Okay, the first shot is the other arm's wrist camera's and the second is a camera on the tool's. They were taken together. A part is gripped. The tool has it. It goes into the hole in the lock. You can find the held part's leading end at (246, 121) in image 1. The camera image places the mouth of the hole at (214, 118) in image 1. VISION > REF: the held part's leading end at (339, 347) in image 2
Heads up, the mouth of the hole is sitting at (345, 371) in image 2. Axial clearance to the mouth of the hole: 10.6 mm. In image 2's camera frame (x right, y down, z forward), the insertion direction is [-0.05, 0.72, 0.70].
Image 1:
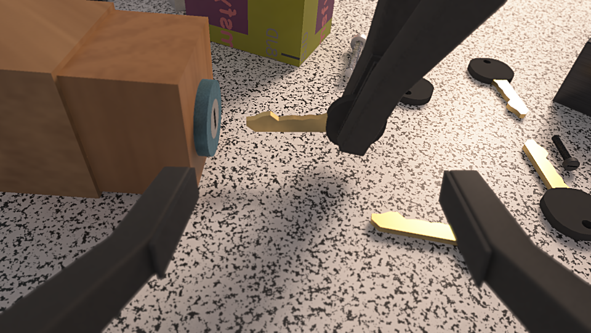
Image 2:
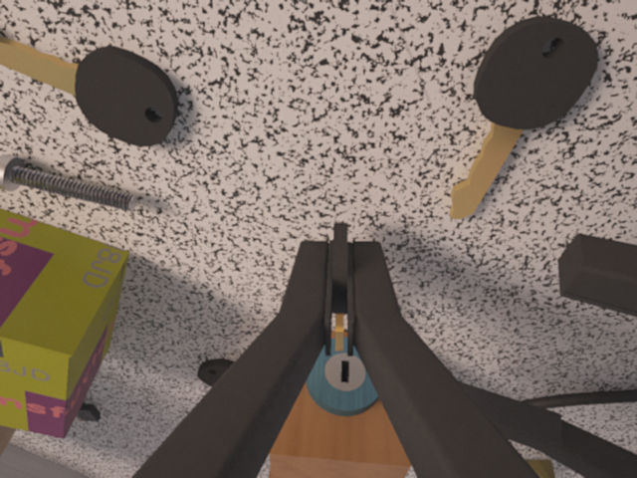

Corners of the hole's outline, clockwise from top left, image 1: (214, 106), (216, 125), (214, 130), (213, 111)
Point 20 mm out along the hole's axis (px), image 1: (271, 122)
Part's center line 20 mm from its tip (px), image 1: (302, 121)
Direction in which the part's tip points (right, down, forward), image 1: [-1.00, 0.00, -0.05]
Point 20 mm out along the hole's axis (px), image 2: (351, 338)
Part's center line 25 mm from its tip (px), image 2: (339, 301)
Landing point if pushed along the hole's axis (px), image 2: (336, 364)
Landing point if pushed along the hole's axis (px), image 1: (216, 119)

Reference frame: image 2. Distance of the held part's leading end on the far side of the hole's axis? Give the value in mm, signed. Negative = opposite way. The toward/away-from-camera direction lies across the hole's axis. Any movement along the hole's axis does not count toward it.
+2.0

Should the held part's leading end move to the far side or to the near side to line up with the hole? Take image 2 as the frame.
Near side

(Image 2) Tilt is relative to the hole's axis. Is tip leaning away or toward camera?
away

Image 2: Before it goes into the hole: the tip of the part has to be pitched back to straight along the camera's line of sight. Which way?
Toward the lens

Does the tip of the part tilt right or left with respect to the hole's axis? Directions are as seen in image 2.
Right

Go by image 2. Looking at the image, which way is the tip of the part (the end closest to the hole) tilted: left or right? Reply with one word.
right

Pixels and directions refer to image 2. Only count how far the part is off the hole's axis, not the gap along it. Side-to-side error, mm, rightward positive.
-3.2 mm
